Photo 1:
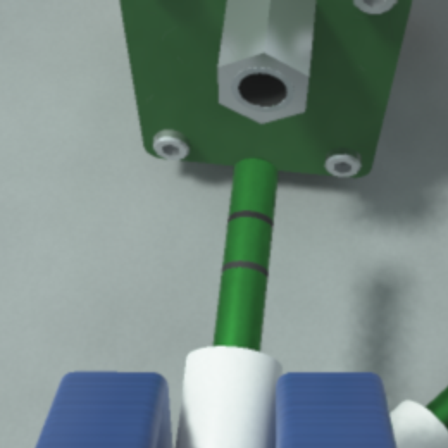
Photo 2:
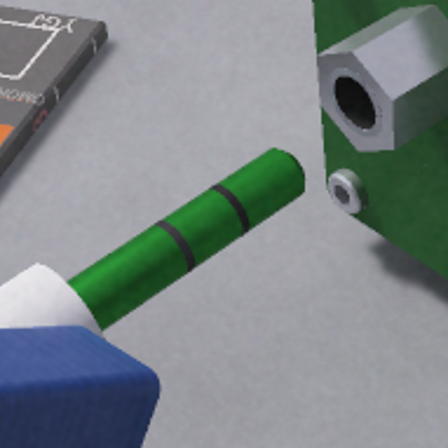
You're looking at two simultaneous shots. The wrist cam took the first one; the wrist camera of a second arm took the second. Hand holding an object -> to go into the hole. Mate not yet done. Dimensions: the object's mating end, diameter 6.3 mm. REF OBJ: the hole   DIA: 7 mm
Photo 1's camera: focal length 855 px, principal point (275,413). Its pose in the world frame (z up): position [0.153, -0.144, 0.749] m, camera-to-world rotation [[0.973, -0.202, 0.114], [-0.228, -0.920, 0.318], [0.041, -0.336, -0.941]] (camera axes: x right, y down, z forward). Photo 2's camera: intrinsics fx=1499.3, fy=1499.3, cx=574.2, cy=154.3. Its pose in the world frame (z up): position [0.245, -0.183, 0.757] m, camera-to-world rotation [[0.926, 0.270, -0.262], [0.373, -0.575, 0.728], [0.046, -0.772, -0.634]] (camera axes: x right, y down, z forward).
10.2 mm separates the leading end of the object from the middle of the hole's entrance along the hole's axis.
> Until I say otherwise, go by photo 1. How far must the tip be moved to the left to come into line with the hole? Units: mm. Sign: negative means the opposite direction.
0.4
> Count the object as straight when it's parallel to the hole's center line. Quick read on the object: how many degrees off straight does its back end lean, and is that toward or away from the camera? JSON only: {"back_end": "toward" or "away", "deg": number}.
{"back_end": "away", "deg": 3}
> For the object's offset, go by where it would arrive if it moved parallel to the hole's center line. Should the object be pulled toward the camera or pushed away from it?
pulled
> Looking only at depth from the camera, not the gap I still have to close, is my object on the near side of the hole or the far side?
It's on the far side.
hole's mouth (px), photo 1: (262,90)
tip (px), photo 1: (256,165)
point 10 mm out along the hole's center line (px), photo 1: (255,149)
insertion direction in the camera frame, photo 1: [0.09, -0.94, 0.34]
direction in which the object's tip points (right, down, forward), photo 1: [0.09, -0.95, 0.29]
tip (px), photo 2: (292,167)
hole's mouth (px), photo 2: (355,102)
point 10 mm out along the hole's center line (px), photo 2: (289,142)
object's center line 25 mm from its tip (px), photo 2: (110,289)
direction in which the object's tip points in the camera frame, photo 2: [0.65, -0.50, 0.58]
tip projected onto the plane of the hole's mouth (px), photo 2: (357,127)
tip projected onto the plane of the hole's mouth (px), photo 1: (263,107)
